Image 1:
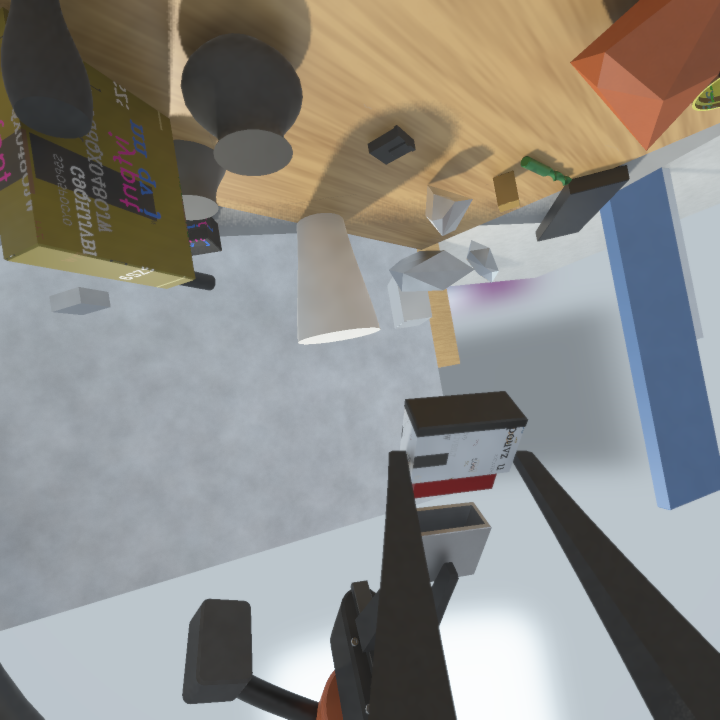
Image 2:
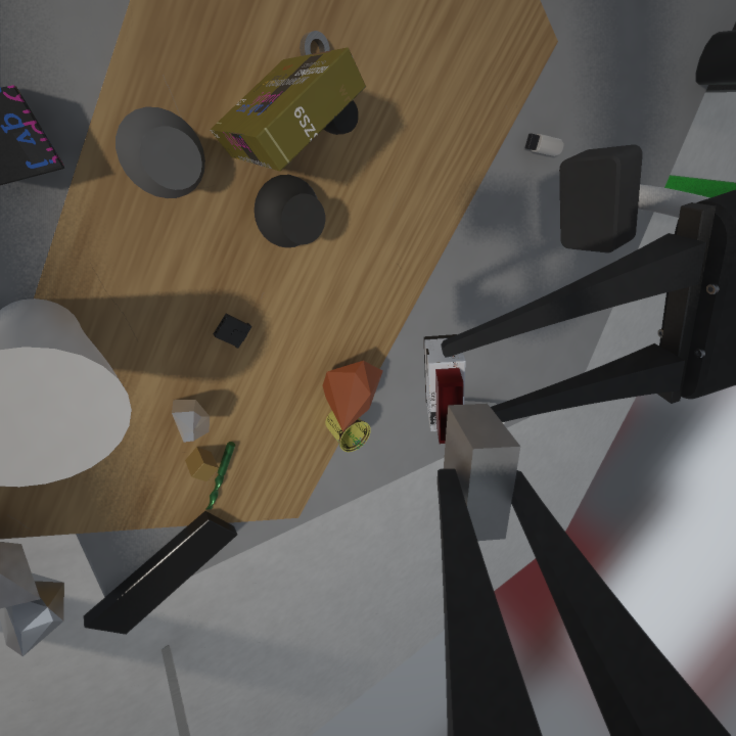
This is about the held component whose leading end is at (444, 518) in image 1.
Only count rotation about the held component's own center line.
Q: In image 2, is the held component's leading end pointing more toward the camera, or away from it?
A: away
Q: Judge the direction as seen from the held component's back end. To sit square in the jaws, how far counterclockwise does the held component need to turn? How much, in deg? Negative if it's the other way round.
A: 0
